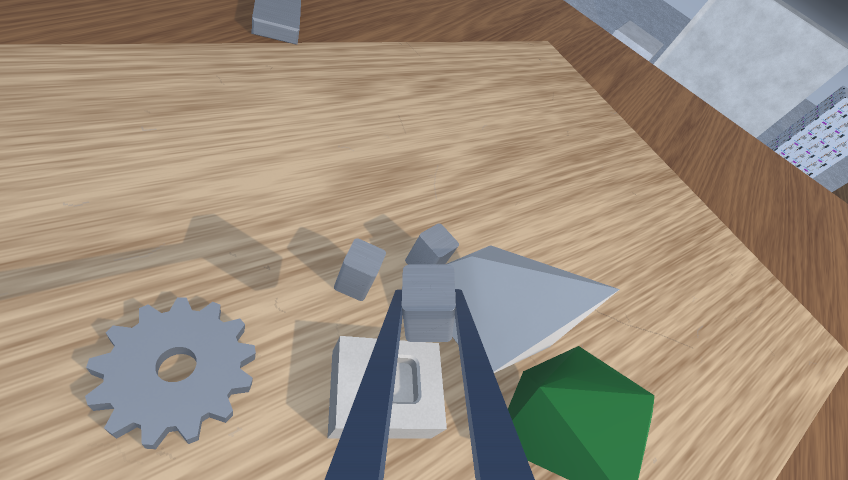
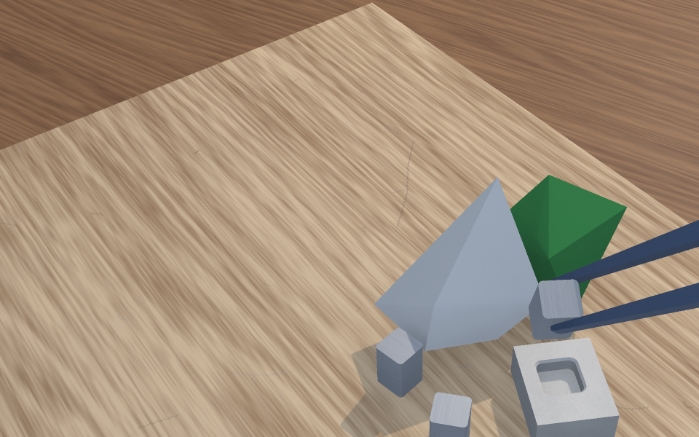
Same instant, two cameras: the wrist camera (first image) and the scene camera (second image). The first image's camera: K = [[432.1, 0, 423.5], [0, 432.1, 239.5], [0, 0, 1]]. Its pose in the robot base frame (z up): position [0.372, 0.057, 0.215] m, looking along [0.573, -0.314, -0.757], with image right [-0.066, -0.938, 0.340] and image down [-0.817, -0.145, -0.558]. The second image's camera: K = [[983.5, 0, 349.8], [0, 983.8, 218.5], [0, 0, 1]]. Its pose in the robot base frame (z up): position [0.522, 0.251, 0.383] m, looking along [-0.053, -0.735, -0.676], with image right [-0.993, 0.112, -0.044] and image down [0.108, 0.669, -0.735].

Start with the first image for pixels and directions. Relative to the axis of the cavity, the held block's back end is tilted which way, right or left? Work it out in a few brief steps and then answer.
Leading end at (428, 320)
20 mm back along its center line: (428, 290)
If it were straight, that would be at (452, 291)
The difference has a component of 23.0 px left
At about 3.29 px/mm, that's 23.0 / 3.29 = 7.0 mm
Its back end leans asin(7.0 / 20) = 20° that way, so its leading end points right
Answer: left

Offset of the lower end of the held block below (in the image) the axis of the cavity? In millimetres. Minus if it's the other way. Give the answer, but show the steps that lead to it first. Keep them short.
Leading end at (428, 320), cavity at (397, 378)
Gap along the axis ≈ 35.3 mm
Pushed straight in, it lands at (396, 358)
Its miss has a component of 19.7 px up in the image
Scale that way ≈ 2.58 px/mm
Offset = 19.7 / 2.58 = 7.6 mm
Answer: -7.6

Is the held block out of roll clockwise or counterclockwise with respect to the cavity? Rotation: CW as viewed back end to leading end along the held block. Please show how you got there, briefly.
Across its leading end, its midline runs from (405, 320) to (451, 320)
Matched to the cavity, that would run from (405, 321) to (451, 318)
So it's rolled about 4° clockwise
Answer: clockwise

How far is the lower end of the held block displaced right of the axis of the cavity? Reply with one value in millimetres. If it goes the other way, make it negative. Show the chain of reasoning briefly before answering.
Leading end at (428, 320), cavity at (397, 378)
Gap along the axis ≈ 35.3 mm
Pushed straight in, it lands at (396, 358)
Its miss has a component of 1.2 px left
Scale that way ≈ 2.54 px/mm
Offset = 1.2 / 2.54 = 0.5 mm
Answer: -0.5

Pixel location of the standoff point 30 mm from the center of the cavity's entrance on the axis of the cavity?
(424, 348)

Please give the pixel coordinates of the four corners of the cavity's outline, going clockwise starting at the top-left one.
(375, 355), (417, 357), (419, 401), (375, 400)

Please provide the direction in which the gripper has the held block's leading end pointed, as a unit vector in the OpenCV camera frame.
[0.01, 0.57, 0.82]

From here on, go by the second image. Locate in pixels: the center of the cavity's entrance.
(560, 376)

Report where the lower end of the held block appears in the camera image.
(549, 320)

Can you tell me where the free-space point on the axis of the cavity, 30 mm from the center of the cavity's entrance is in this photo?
(567, 327)

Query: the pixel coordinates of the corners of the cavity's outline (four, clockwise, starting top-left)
(534, 362), (574, 358), (585, 390), (545, 395)

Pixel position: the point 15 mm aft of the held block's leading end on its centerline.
(557, 306)

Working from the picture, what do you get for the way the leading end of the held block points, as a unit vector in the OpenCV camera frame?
[0.00, 0.45, 0.89]

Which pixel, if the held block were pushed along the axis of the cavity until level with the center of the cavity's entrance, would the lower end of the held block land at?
(541, 378)

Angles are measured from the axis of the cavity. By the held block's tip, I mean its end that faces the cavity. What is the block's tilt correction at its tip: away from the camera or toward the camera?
The tip needs 19° toward the camera.
